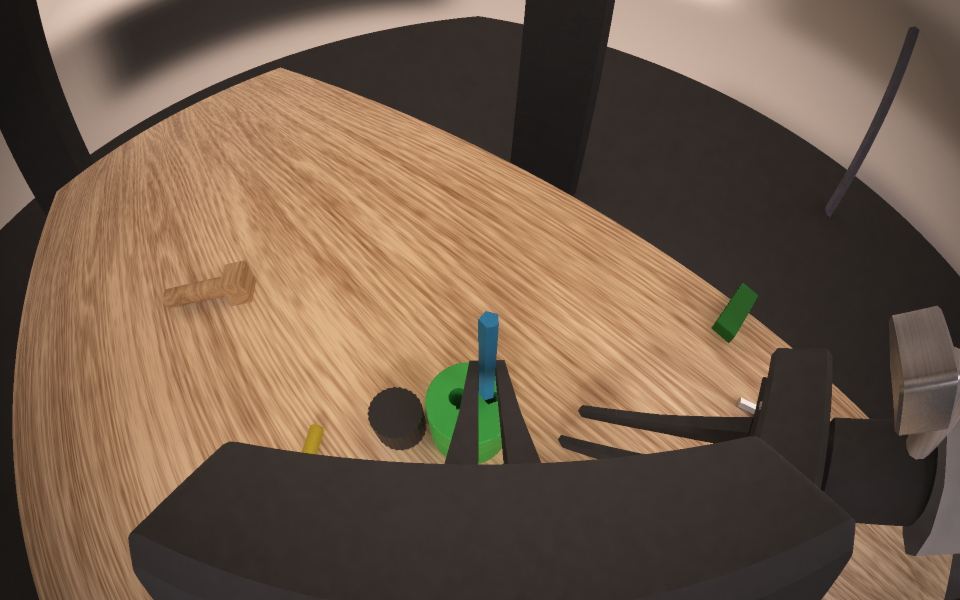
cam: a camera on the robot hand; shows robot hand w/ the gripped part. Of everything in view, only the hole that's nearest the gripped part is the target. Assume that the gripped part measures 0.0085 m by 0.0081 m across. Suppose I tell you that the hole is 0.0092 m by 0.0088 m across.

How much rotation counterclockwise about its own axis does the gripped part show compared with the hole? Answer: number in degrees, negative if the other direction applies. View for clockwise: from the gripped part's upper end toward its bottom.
-2
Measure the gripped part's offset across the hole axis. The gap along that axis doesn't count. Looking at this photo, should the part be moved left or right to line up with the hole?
It should be moved right.
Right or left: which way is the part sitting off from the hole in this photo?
left
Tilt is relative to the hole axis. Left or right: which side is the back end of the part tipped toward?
Left
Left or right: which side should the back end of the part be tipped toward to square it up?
Right
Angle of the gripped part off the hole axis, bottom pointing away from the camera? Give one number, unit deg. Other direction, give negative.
1
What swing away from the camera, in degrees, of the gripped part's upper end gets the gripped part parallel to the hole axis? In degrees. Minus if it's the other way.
1
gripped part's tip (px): (486, 393)
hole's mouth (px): (490, 396)
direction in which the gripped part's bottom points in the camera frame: [0.00, 0.63, 0.78]
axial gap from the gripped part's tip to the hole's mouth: 4.2 mm
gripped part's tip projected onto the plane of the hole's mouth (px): (486, 396)
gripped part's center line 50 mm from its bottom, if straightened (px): (492, 345)
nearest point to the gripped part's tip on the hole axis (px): (490, 393)
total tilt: 2°
